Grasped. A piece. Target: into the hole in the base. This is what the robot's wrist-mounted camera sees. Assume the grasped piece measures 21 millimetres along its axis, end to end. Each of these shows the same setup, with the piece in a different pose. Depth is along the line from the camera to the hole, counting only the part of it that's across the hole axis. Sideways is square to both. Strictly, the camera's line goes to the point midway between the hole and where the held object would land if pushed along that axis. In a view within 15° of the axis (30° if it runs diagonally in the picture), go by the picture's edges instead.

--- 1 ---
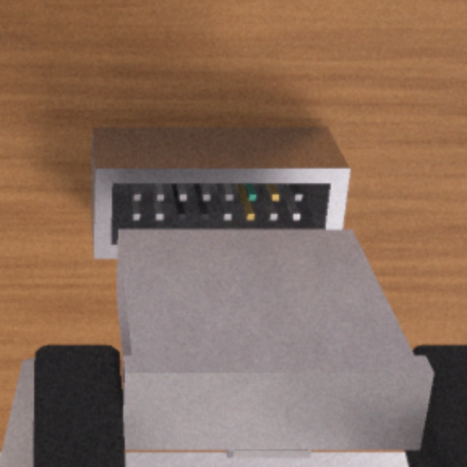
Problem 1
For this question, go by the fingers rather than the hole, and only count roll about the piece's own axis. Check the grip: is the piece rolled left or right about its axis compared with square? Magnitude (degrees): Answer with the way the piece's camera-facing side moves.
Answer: 0 deg
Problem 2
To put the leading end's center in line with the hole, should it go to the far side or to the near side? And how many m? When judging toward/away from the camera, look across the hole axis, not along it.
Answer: 0.0000 m

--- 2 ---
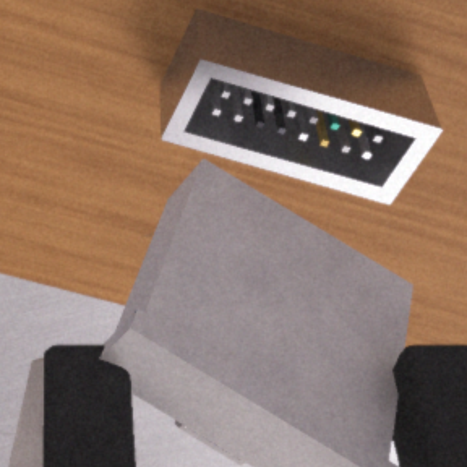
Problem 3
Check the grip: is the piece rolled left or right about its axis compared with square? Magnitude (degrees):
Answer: Right, 23 deg
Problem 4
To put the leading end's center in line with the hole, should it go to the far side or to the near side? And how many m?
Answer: Near side, 0.0015 m

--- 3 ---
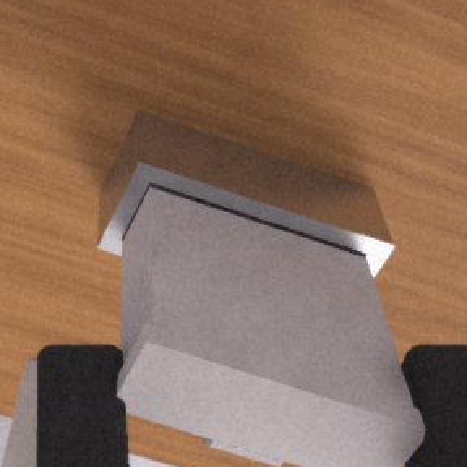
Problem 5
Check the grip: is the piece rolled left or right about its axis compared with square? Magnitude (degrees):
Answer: Right, 19 deg
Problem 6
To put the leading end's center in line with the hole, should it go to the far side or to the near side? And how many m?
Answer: Near side, 0.0001 m

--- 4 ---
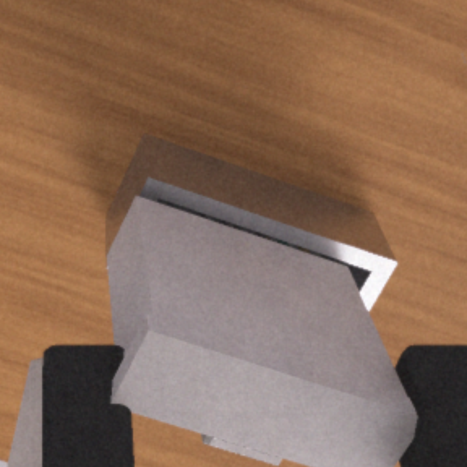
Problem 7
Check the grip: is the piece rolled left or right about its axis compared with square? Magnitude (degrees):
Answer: Right, 21 deg
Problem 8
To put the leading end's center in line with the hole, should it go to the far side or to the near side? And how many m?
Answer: Far side, 0.0017 m

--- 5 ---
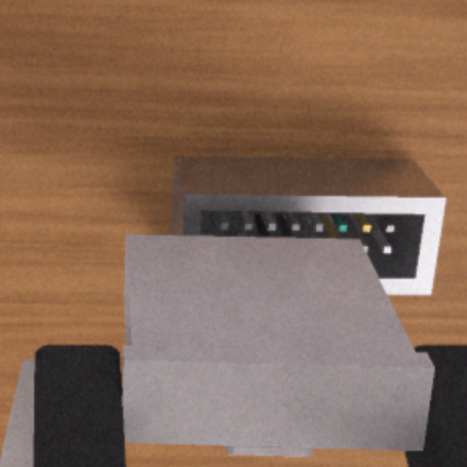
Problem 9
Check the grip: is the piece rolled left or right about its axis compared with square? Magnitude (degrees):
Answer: 0 deg

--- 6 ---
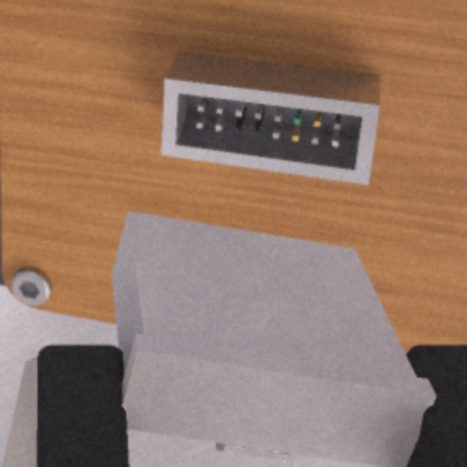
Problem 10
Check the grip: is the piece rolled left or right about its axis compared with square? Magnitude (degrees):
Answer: Right, 11 deg
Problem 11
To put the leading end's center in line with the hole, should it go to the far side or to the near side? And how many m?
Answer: Far side, 0.0021 m

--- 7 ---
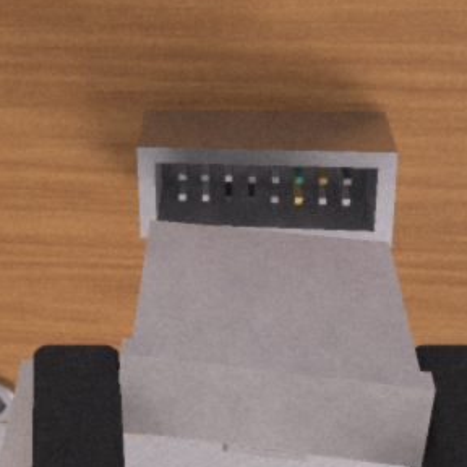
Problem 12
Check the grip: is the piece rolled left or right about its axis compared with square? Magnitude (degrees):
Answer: 0 deg
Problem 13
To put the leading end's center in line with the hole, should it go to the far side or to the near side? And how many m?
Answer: Near side, 0.0020 m

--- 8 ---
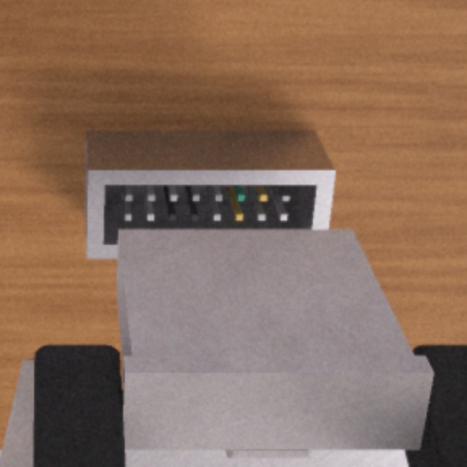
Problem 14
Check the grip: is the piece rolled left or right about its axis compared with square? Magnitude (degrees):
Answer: 0 deg
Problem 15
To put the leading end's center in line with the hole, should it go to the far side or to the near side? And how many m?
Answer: Far side, 0.0014 m
